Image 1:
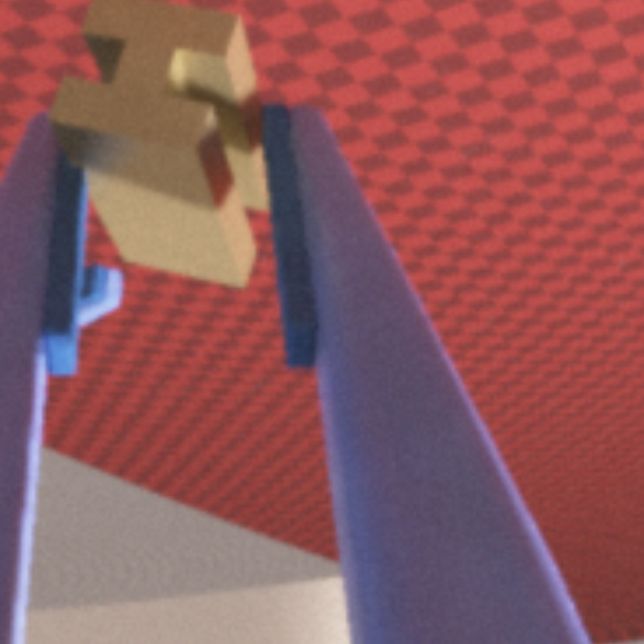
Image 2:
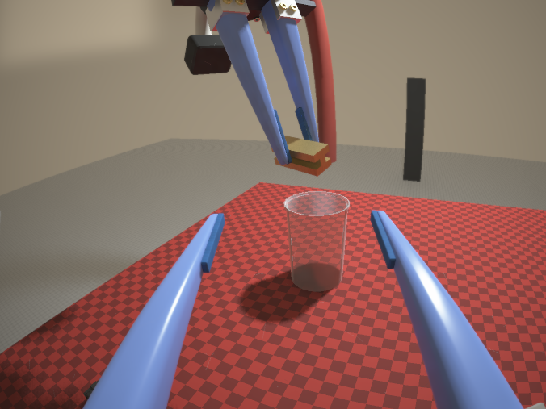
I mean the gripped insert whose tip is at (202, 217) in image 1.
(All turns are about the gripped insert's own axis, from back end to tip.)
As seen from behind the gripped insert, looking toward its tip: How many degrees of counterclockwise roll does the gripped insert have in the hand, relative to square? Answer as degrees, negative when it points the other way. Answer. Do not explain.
-18
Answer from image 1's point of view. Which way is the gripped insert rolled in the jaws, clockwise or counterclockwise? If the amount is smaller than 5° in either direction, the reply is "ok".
Clockwise
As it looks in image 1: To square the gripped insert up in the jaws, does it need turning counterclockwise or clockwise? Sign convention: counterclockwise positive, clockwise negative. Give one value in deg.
18
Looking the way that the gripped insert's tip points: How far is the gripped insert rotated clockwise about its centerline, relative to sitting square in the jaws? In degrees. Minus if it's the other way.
18
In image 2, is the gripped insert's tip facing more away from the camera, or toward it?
Toward
